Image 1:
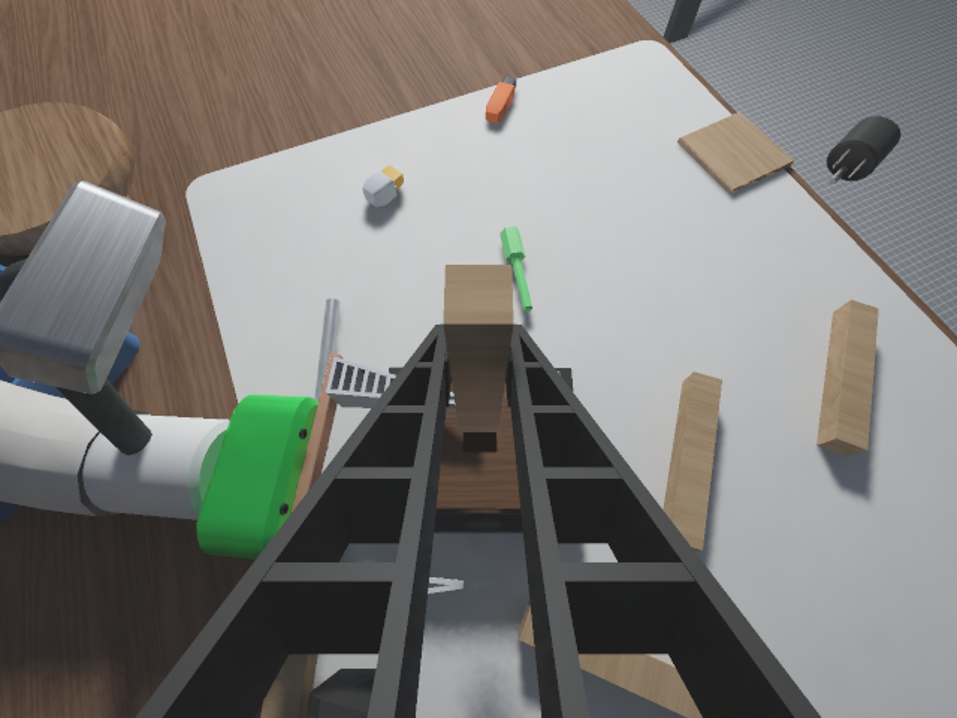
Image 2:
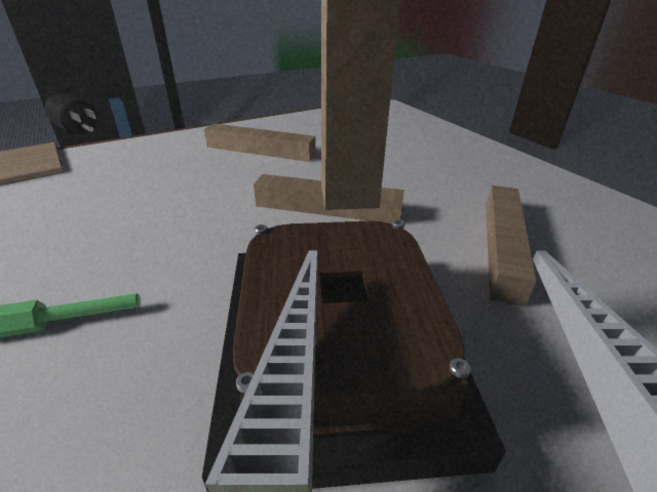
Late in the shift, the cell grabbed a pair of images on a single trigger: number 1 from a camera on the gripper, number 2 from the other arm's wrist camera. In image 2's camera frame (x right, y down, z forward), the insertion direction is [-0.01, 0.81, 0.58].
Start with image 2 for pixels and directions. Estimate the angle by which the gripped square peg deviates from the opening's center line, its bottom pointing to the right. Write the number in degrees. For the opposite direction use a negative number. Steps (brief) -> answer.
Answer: Bottom at (348, 196)
50 mm back along its center line: (357, 13)
If it were straight, that would be at (357, 13)
The difference has a component of 0.0 px to the left
At about 4.14 px/mm, that's 0.0 / 4.14 = 0.0 mm
Its upper end leans asin(0.0 / 50) = 0° that way
Final answer: 0

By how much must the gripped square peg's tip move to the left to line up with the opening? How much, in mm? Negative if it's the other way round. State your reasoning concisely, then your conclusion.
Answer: Bottom at (348, 196), opening at (343, 286)
Gap along the axis ≈ 38.6 mm
Pushed straight in, it lands at (344, 287)
Its miss has a component of 1.0 px to the right
Scale that way ≈ 2.68 px/mm
Offset = 1.0 / 2.68 = 0.4 mm
Final answer: 0.4

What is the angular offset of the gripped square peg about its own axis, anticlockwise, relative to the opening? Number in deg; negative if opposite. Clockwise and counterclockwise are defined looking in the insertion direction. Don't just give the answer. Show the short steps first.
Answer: Across its bottom, its midline runs from (323, 196) to (374, 195)
Matched to the opening, that would run from (323, 196) to (374, 195)
So it's rolled about 0°
Final answer: 0
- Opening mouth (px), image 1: (479, 435)
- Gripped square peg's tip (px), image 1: (478, 413)
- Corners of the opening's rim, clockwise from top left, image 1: (463, 419), (496, 419), (496, 452), (462, 452)
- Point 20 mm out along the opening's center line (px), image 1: (480, 424)
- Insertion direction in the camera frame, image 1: [0.00, 0.41, 0.91]
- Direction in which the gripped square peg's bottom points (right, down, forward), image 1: [0.00, 0.41, 0.91]
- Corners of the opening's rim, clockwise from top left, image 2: (319, 272), (362, 270), (370, 301), (322, 303)
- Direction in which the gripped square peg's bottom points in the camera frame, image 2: [-0.01, 0.81, 0.58]
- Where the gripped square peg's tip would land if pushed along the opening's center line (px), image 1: (478, 436)
